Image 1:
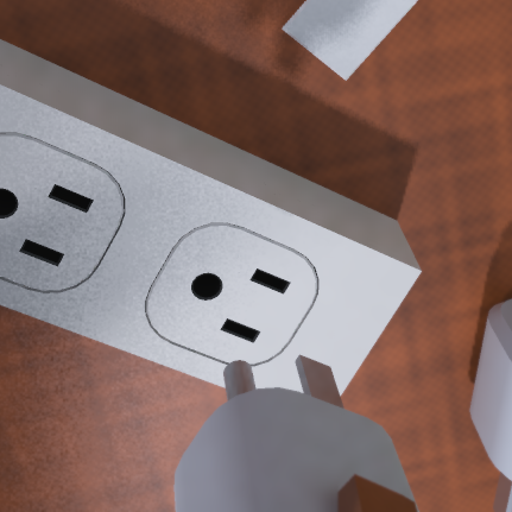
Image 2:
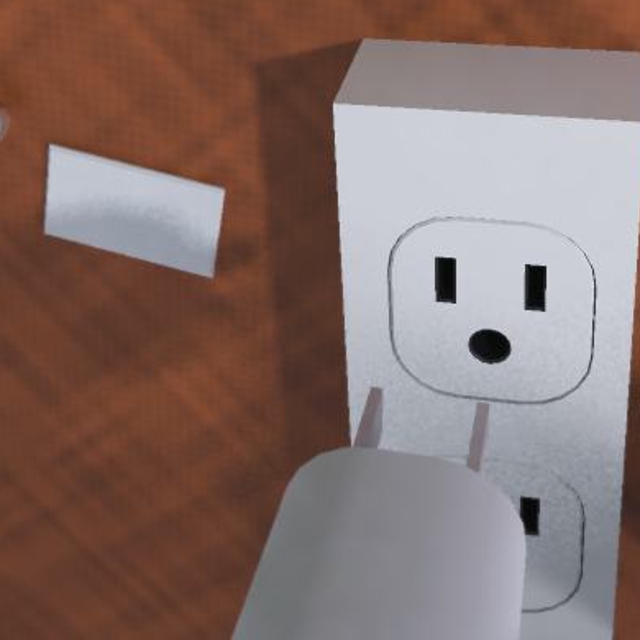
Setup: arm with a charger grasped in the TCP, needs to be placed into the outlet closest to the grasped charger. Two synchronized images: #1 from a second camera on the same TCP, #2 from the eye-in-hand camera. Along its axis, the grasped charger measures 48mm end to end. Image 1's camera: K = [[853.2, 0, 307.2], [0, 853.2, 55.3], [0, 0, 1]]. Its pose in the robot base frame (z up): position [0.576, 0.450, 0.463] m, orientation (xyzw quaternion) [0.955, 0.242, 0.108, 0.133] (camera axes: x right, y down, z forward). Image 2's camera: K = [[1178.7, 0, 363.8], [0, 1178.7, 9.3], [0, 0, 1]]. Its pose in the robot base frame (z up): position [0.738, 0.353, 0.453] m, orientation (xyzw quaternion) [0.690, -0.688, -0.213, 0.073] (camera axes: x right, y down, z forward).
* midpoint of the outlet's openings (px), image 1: [233, 297]
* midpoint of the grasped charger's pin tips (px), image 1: [267, 381]
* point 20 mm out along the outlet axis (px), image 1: [239, 361]
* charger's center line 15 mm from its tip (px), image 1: [282, 448]
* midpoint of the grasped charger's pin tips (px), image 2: [427, 449]
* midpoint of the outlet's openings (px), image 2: [489, 313]
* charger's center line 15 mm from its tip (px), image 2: [407, 542]
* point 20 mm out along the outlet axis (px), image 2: [474, 411]
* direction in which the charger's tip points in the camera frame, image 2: [0.20, -0.34, 0.92]
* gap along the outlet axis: 0.0297 m
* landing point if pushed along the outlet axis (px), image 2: [458, 298]
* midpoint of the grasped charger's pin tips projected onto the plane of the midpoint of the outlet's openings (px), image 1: [252, 282]

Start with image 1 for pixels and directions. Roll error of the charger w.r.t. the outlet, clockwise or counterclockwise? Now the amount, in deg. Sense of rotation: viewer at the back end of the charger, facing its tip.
2° clockwise

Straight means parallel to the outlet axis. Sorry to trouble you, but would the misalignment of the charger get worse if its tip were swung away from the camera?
No

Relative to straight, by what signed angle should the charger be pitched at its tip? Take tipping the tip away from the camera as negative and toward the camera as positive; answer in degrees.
-2°

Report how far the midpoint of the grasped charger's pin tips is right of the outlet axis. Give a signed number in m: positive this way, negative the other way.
0.0043

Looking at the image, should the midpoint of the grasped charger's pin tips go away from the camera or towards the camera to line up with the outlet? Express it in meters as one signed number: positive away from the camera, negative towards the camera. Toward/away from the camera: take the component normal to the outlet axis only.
0.0026

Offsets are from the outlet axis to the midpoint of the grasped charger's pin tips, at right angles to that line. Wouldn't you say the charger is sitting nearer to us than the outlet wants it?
Yes
